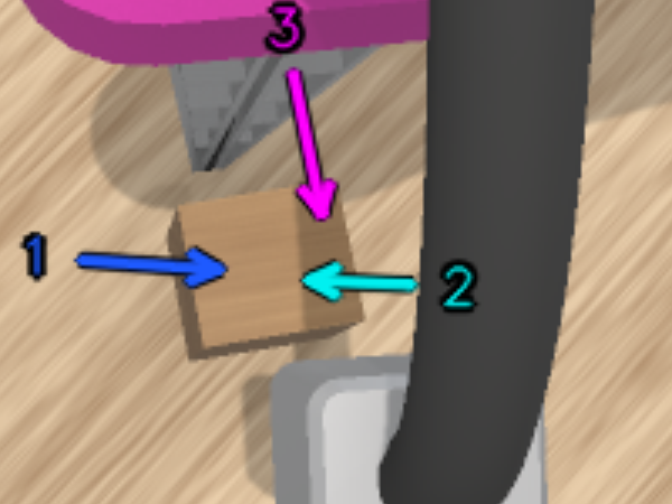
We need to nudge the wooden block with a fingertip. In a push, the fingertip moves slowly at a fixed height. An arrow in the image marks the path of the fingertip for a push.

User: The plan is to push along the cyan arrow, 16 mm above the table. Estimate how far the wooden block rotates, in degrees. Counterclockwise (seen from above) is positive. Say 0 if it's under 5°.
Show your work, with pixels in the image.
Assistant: The push goes from (411, 284) to (309, 280).
In the image, it goes mostly left.
The center of mass is at (258, 275).
The push's line passes through the center of mass.
Pushing left, through the center of mass, slides it with almost no turn.
Answer: 0
